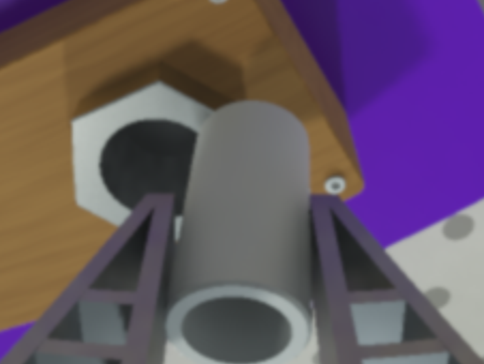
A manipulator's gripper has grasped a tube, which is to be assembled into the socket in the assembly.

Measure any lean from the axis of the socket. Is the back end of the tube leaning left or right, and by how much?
Left, 3°
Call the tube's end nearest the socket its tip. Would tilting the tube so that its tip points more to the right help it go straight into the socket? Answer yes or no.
no
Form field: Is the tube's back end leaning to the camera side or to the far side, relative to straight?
The back end leans 7° to the far side.
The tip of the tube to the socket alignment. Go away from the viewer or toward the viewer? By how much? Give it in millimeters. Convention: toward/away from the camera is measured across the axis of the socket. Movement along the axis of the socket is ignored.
Away, 9.8 mm
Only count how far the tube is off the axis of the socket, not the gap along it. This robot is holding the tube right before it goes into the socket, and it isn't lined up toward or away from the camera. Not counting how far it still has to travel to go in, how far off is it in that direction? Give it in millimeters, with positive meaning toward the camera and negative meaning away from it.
+9.8 mm
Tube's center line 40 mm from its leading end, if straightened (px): [256, 276]
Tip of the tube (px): [252, 146]
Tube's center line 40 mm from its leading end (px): [239, 298]
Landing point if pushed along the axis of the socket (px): [252, 135]
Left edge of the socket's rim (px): [98, 163]
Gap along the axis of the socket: 4.4 mm
